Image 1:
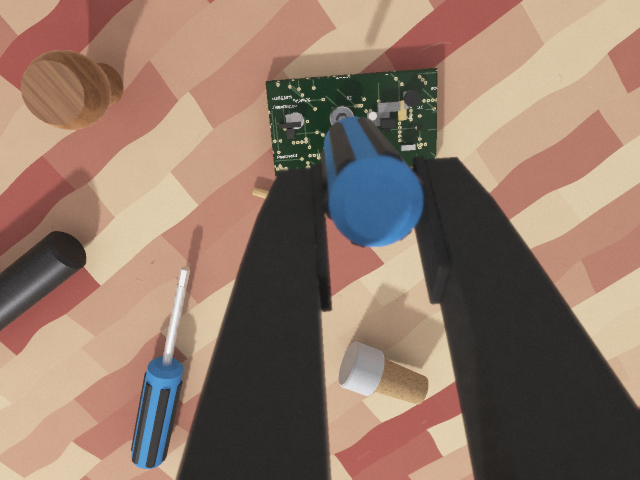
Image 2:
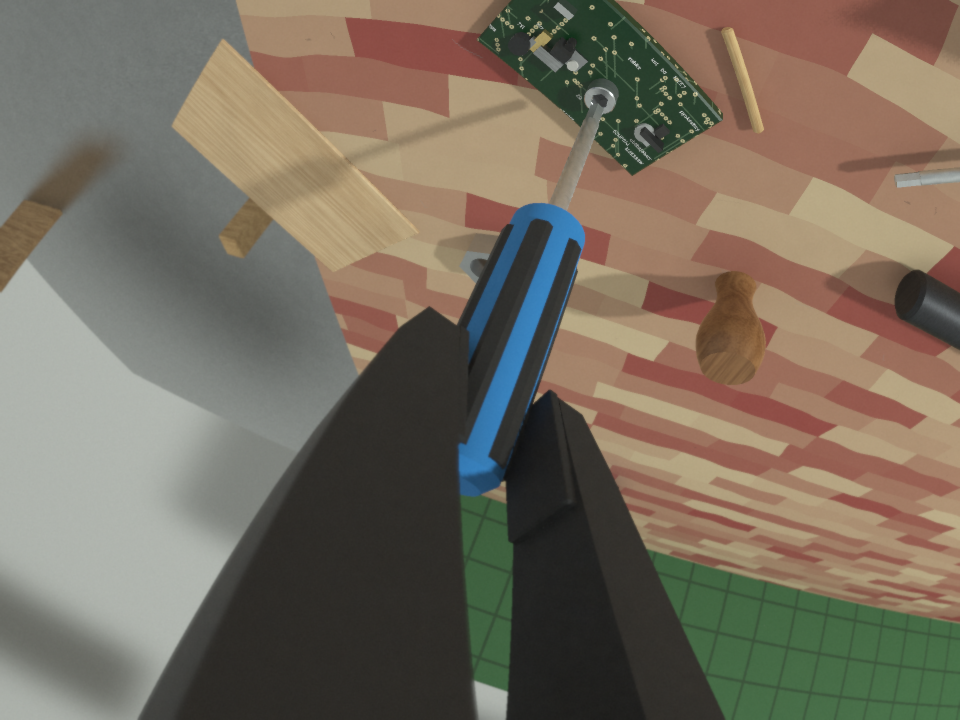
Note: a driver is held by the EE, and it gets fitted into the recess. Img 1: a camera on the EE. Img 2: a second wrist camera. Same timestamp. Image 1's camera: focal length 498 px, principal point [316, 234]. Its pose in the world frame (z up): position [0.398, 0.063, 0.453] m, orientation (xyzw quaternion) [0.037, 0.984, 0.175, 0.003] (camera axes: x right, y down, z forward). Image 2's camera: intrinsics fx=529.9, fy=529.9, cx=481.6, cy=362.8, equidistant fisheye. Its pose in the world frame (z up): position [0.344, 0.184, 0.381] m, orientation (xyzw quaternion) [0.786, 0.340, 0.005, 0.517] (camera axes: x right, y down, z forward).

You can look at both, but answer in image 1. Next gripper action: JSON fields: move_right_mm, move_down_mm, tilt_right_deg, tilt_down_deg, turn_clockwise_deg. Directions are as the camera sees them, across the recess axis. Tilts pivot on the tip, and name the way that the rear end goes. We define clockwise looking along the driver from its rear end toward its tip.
{"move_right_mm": 0.0, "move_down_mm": -0.2, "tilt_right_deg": 0, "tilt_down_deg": 0, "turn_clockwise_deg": 0}
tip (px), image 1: [342, 121]
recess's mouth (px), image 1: [342, 118]
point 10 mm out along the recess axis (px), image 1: [343, 121]
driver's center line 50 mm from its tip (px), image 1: [350, 139]
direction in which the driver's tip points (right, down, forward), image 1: [0.00, -0.35, 0.94]
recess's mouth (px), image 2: [599, 101]
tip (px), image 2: [596, 109]
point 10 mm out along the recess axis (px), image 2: [593, 115]
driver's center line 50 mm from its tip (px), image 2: [561, 198]
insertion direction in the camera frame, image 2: [0.34, -0.82, 0.47]
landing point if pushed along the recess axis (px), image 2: [600, 100]
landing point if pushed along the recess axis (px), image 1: [342, 119]
